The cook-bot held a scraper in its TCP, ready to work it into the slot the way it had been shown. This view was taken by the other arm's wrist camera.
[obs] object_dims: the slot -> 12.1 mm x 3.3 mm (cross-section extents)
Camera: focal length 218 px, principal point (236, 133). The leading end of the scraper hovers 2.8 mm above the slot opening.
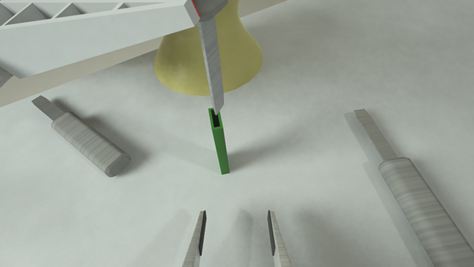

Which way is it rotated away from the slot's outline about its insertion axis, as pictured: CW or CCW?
CW

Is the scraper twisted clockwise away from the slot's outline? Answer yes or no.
Yes

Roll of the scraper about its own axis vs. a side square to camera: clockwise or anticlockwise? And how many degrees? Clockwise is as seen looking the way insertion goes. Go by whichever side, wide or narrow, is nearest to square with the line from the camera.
clockwise, 32°

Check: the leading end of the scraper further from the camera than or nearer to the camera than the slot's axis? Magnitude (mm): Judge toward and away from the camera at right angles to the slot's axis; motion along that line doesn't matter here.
further, 2.6 mm

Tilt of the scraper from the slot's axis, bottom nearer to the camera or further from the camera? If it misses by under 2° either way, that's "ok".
nearer

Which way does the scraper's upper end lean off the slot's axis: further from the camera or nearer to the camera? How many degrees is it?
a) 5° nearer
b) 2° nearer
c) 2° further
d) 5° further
d

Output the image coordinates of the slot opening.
(215, 117)

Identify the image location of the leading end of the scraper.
(219, 109)

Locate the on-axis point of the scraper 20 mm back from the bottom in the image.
(214, 76)

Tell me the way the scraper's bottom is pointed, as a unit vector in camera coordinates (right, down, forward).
[0.05, 0.65, 0.76]

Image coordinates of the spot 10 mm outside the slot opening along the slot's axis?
(212, 104)

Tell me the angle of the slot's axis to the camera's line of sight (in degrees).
40°

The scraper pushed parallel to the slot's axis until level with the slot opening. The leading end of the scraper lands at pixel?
(220, 113)

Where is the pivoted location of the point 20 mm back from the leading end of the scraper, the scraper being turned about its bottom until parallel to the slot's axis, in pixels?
(215, 78)
